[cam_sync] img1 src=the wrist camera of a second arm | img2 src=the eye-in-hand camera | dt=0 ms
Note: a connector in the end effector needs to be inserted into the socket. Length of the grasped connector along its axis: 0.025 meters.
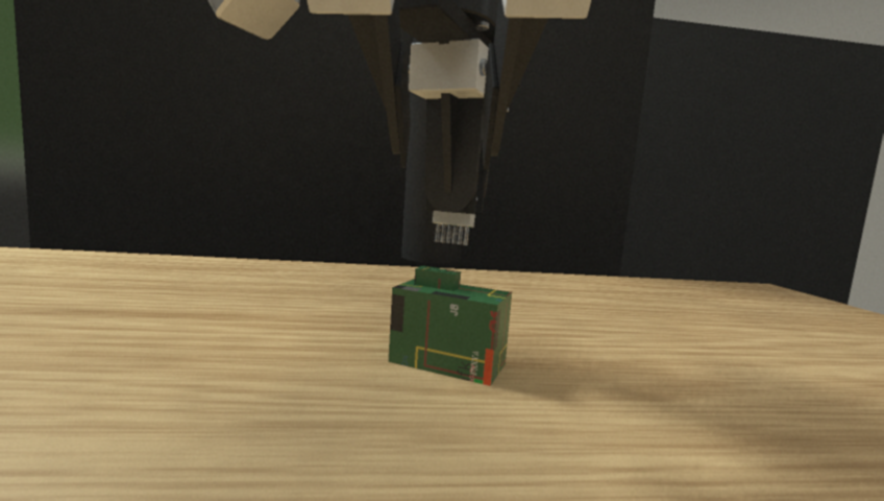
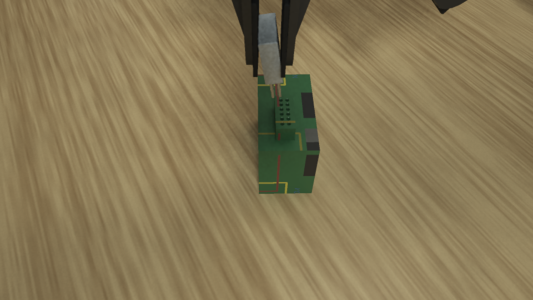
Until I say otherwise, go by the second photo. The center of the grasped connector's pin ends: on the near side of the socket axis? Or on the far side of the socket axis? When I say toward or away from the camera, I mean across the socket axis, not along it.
far side

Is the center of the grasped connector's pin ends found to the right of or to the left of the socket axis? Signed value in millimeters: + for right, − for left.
-4.0

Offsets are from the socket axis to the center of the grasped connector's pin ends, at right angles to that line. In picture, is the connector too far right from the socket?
No

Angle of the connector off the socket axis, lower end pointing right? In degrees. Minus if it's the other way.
8

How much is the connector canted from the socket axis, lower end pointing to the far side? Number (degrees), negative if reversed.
1

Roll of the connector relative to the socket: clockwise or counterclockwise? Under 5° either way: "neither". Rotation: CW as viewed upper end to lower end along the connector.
neither

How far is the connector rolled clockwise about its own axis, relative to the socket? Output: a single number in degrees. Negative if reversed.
0

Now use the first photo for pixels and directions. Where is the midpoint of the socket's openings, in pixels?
(438, 270)

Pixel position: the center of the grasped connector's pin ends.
(450, 243)

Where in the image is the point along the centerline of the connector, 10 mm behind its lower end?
(453, 219)

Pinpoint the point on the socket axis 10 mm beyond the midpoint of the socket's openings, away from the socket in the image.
(439, 246)

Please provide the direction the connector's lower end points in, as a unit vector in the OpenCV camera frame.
[-0.12, 0.99, 0.01]

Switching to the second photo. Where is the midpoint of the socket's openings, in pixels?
(284, 111)

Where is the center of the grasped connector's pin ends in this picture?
(275, 84)

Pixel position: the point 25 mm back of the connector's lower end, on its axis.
(266, 27)

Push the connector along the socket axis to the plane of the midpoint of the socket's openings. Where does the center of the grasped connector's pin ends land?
(275, 105)

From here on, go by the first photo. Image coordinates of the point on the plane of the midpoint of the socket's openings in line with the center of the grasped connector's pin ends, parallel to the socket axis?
(448, 269)

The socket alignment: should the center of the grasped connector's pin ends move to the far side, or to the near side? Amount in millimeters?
near side, 2.3 mm
